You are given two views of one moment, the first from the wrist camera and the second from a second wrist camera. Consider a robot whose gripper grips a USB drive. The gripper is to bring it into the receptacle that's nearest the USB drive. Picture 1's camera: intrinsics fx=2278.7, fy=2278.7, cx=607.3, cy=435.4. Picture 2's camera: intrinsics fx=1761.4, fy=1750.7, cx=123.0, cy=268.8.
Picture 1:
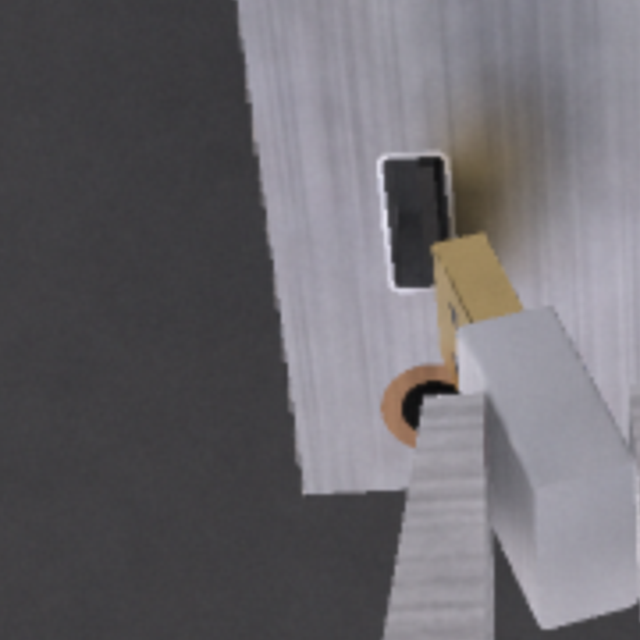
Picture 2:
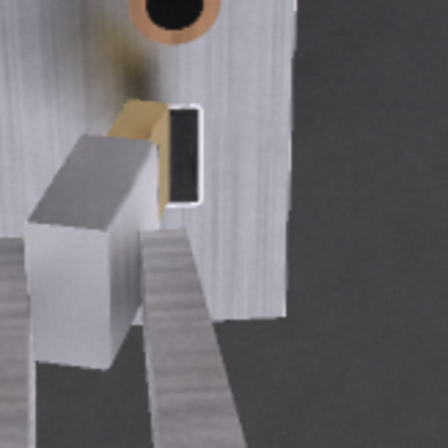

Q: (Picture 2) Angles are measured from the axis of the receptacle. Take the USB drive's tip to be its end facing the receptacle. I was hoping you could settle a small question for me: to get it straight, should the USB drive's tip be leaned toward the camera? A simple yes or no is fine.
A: Yes
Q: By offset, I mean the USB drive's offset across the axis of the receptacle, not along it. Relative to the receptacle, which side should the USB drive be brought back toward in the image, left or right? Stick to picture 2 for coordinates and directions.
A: Right
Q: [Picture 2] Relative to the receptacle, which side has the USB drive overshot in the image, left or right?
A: Left
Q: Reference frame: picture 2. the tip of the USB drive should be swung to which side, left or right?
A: left
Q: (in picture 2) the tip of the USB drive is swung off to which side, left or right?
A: right
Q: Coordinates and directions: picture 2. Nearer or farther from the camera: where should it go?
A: farther
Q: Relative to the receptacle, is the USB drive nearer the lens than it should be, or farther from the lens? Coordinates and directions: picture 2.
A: Nearer
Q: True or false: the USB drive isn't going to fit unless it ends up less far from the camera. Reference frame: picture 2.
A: False
